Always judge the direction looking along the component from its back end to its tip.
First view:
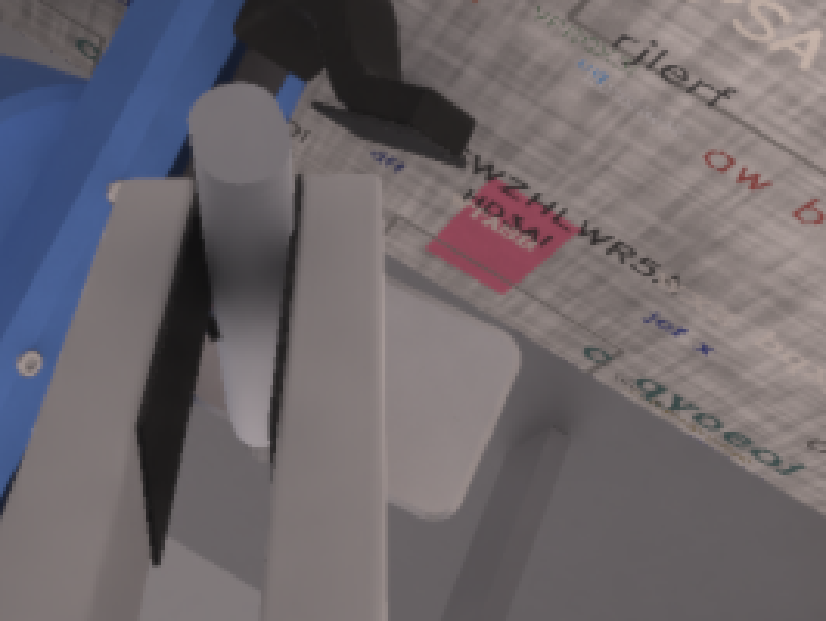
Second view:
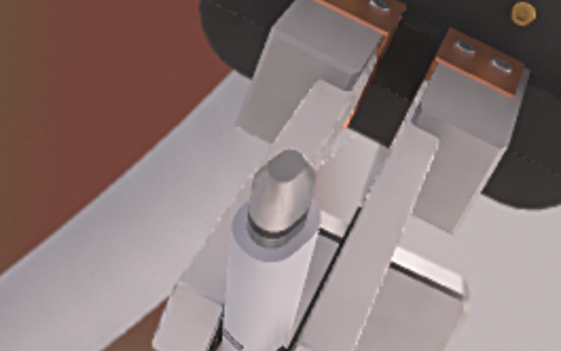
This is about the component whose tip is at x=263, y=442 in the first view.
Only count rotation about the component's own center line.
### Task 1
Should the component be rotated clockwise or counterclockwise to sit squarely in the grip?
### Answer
clockwise
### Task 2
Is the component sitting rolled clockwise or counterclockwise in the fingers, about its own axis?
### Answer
counterclockwise
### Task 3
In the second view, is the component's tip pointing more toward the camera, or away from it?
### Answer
toward
